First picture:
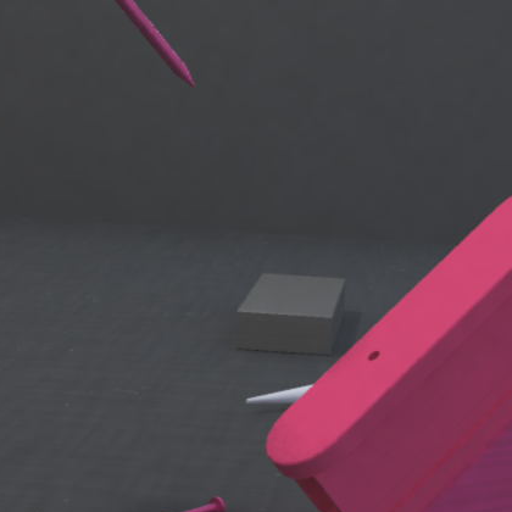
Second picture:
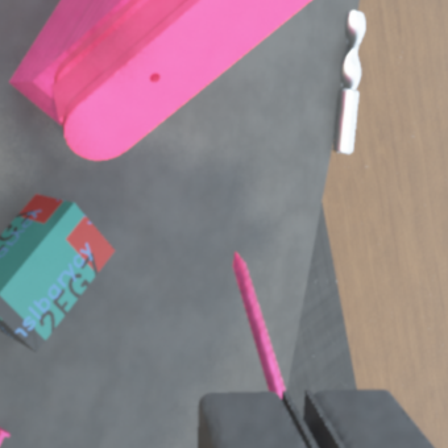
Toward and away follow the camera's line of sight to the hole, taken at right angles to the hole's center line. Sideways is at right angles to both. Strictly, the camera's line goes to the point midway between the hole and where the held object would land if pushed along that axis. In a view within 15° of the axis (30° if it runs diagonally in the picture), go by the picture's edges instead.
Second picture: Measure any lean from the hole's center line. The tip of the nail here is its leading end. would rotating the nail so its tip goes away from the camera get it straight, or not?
no

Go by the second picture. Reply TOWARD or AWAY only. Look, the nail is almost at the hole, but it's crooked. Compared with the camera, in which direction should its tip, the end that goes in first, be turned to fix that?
TOWARD

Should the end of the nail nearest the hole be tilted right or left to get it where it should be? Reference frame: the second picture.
left
